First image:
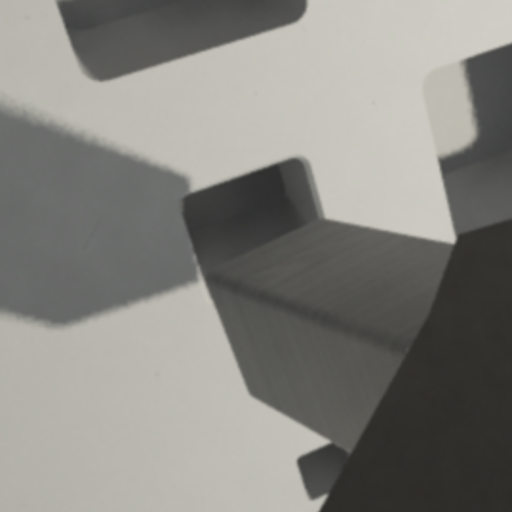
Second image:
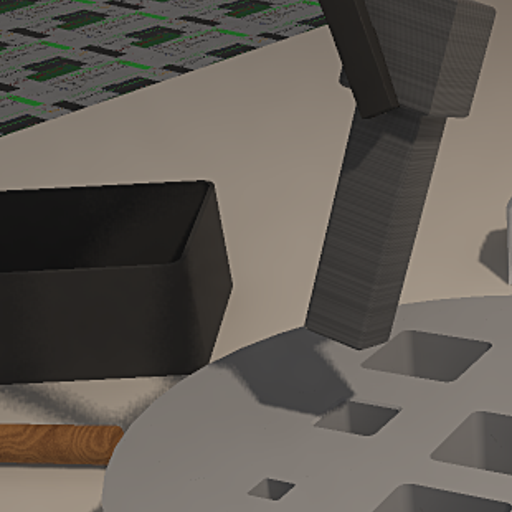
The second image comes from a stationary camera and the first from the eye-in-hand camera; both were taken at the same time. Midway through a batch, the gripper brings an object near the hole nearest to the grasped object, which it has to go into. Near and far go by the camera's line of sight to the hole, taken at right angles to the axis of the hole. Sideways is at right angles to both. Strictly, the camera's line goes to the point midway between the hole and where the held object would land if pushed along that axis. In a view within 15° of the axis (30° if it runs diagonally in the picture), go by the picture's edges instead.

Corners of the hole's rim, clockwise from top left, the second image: [310, 424], [343, 397], [401, 407], [370, 435]
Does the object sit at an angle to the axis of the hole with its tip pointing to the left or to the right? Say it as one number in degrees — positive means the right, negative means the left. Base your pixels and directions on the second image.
-18
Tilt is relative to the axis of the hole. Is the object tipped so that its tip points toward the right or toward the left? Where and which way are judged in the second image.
Its tip points toward the left.
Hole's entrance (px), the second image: [356, 415]
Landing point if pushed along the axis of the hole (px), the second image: [353, 414]
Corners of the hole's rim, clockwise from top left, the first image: [177, 200], [302, 156], [332, 262], [213, 308]
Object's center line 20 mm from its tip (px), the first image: [339, 324]
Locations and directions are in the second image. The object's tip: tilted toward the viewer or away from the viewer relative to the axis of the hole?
Toward
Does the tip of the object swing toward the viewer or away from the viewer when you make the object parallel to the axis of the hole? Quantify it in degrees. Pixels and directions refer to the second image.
6° away
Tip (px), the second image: [346, 335]
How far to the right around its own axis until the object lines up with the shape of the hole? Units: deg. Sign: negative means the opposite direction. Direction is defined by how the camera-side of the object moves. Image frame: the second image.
0
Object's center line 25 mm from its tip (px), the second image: [363, 266]
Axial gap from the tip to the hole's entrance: 30 mm
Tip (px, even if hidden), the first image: [288, 305]
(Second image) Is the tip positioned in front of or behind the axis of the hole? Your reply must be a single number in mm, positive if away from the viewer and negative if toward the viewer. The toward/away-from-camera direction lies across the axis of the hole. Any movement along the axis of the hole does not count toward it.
+2
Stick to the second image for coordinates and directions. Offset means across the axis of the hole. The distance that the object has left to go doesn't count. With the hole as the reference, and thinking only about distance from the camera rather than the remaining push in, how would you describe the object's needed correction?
Closer to the camera
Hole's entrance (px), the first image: [257, 232]
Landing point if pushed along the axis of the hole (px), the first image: [247, 232]
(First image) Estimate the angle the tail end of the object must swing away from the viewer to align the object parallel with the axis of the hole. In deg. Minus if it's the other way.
+12
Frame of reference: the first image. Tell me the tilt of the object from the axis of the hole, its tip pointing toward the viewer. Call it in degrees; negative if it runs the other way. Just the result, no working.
-12
